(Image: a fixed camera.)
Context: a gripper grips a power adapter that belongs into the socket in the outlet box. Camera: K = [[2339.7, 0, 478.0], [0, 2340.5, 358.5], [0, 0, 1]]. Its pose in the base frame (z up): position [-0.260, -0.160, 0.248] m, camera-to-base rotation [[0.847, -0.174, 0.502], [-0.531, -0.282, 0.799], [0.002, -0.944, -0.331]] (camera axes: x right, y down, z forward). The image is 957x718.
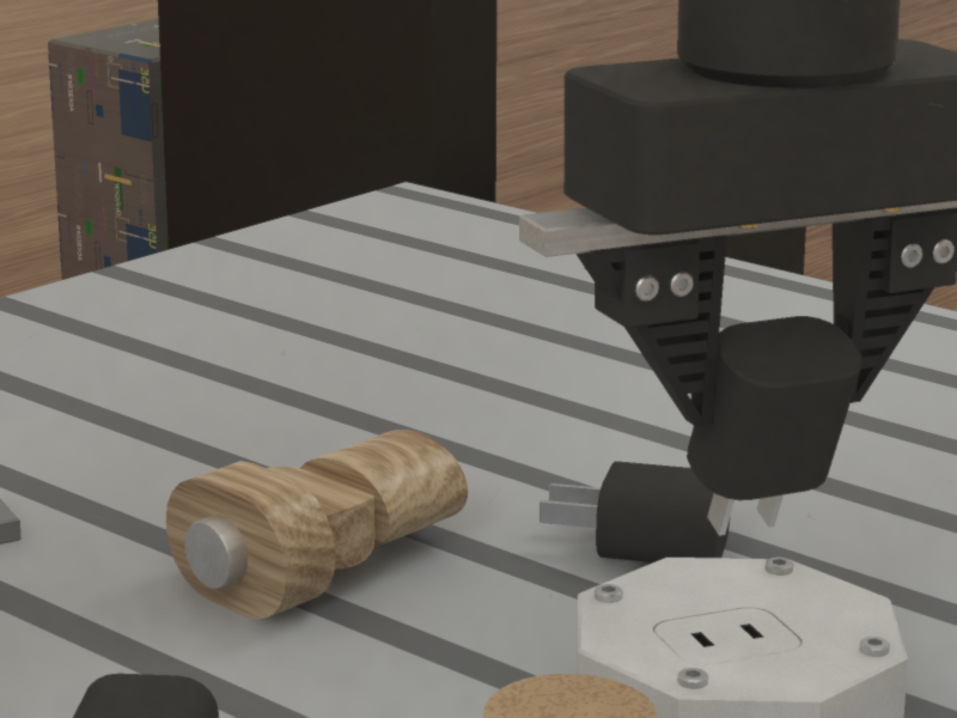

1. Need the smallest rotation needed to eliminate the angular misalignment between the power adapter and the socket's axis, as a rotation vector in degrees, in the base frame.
[-20, 3, 0]

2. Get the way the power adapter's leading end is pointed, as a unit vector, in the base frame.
[0.05, 0.34, -0.94]

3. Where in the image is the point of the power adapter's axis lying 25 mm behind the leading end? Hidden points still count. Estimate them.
(764,439)

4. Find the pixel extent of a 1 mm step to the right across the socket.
4.3

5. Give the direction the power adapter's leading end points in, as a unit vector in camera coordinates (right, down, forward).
[-0.14, 0.78, 0.61]

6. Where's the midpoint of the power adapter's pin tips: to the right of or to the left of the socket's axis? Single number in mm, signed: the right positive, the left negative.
2.0

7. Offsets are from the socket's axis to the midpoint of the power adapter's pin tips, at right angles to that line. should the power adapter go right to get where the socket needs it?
no

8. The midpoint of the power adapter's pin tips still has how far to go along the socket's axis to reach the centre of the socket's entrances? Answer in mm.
28.7 mm

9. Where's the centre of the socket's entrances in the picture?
(727,635)

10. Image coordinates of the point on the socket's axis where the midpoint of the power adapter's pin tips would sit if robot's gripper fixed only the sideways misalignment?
(731,521)

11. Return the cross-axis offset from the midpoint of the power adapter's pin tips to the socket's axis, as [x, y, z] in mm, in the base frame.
[-1.3, 1.5, 0.0]

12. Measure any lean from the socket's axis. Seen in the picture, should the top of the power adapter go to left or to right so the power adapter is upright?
left

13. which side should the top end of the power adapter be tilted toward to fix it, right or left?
left

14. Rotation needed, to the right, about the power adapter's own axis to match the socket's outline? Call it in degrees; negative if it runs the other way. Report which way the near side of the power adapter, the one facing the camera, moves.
-2.0

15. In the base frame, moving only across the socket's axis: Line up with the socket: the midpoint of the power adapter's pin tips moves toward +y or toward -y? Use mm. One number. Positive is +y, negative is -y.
1.5

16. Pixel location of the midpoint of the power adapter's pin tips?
(740,523)

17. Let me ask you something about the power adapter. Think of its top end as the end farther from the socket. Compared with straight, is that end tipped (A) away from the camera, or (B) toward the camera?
B

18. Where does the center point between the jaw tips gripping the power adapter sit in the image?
(774,410)

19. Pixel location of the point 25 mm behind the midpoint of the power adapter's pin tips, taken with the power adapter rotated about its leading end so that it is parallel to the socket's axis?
(744,420)
